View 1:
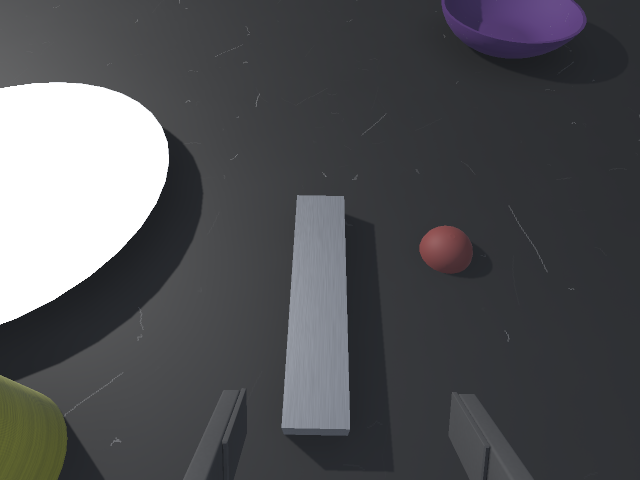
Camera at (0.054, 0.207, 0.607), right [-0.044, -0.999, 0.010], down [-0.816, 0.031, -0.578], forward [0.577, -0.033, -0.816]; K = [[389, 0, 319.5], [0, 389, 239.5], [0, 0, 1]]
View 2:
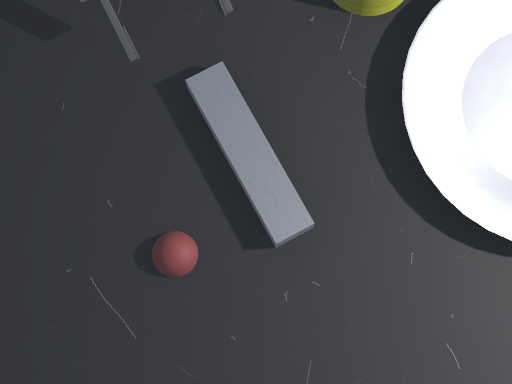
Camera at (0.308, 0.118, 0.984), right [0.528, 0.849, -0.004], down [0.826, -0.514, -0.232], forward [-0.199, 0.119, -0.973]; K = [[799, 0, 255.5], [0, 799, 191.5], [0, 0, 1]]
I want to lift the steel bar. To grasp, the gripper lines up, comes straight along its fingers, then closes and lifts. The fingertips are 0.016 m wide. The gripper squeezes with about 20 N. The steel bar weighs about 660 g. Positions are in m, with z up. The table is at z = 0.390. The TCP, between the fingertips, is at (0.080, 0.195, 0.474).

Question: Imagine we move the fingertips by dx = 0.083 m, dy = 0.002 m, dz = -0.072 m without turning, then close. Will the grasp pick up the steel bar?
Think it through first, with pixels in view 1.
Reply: Open fingertips: (270, 288) and (379, 290)
Their height above the table: 0.012 m
Way in: clear.
The fingers overlap it by 0.017 m from their tips.
Width at the pads: 0.031 m
Once gripped, the pads press on it head-on.
Weight: about 660 g
Center of mass: (318, 297)
The pads can hold that.
Answer: Yes

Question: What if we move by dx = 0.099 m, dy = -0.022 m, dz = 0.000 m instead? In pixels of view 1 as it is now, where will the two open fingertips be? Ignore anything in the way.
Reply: (308, 183) and (446, 185)

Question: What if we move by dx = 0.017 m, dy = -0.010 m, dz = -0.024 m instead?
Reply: (282, 376) and (446, 379)
